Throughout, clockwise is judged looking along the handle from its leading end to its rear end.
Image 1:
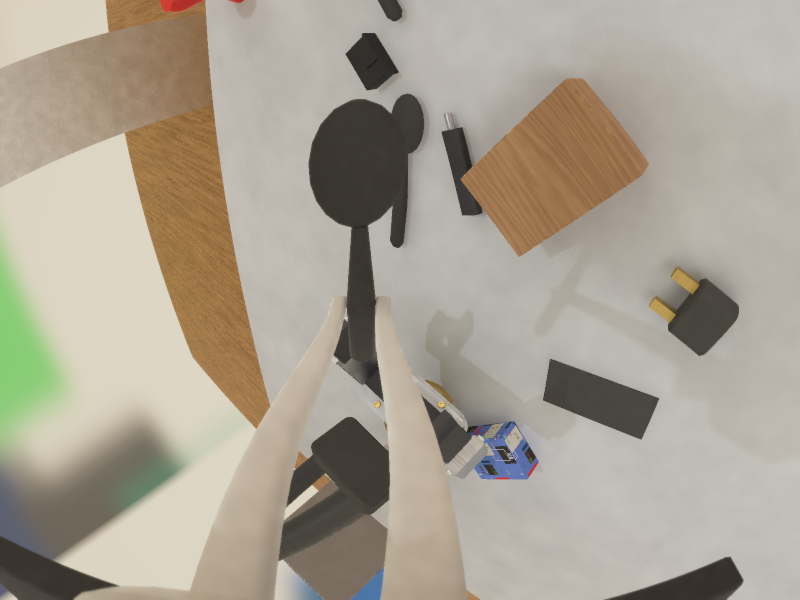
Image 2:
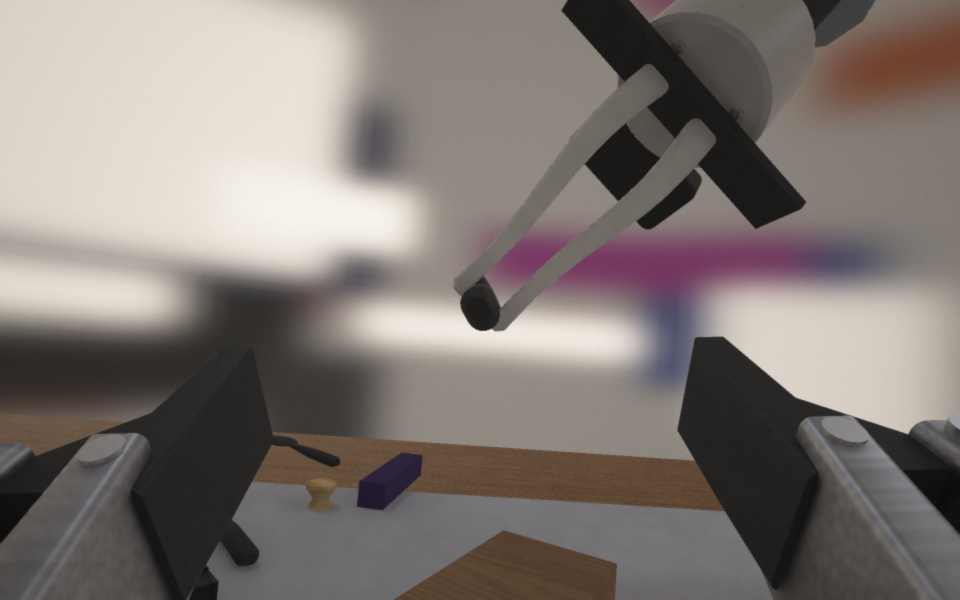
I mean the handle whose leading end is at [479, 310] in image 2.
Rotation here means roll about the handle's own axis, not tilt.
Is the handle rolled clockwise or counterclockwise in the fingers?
Clockwise
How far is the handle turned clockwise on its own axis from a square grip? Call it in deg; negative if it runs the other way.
14.0
